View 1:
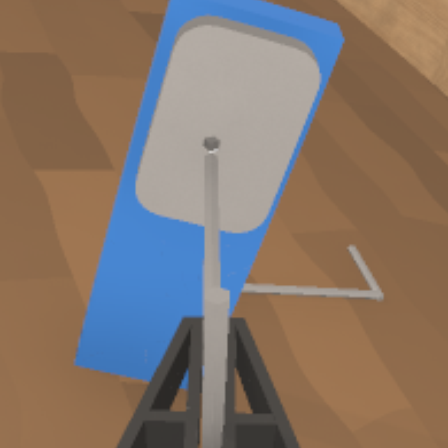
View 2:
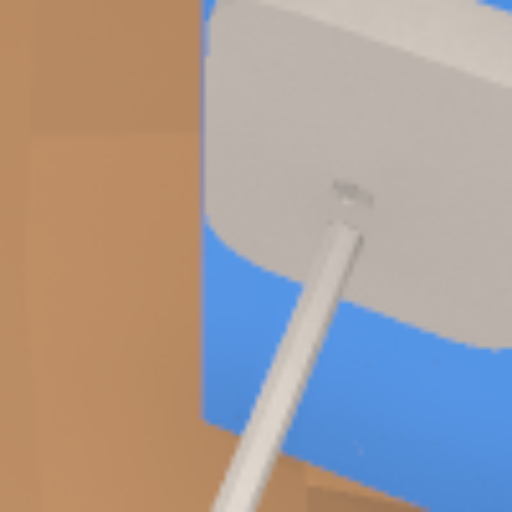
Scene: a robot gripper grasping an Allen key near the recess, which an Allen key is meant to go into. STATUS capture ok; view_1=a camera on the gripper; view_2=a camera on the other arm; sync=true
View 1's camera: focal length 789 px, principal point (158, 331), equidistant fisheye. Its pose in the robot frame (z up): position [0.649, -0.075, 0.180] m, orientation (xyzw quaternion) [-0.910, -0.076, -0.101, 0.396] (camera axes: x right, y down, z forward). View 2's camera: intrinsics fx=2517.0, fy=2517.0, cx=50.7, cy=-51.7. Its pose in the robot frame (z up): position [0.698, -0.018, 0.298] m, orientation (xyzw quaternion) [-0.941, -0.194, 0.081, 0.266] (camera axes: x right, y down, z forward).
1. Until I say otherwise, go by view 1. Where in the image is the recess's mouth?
(211, 144)
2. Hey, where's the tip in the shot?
(210, 158)
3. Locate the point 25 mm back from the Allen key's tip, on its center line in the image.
(211, 222)
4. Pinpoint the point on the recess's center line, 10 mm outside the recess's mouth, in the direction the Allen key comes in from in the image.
(211, 166)
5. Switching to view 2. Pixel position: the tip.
(347, 230)
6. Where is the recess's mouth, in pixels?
(352, 194)
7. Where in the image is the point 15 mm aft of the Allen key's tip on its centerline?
(287, 378)
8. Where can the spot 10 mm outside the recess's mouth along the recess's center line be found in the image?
(311, 291)
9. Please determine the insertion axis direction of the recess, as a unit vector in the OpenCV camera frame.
[0.41, -0.78, 0.47]
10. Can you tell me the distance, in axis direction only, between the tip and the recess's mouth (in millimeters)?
2.3
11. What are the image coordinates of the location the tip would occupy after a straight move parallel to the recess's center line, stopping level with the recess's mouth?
(356, 208)
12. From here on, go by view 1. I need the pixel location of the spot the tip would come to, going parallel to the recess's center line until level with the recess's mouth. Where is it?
(210, 153)
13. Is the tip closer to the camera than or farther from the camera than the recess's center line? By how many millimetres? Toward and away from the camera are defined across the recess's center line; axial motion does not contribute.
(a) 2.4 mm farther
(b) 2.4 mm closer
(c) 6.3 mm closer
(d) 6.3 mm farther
a
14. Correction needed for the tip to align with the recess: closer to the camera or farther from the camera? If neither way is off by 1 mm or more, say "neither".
Closer
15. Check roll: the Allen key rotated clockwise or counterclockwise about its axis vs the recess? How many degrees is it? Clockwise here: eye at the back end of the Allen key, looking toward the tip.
Unclear from this view: probably between 10° clockwise and 32° counterclockwise. A closer look or another angle would help.
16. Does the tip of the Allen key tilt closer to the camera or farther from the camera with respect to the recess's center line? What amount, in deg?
0°
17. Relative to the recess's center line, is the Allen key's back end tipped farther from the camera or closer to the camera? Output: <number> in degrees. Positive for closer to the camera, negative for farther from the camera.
0
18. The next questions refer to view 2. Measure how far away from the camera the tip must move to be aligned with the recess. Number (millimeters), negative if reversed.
-2.3
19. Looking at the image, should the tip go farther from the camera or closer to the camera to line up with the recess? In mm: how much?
2.3 mm closer
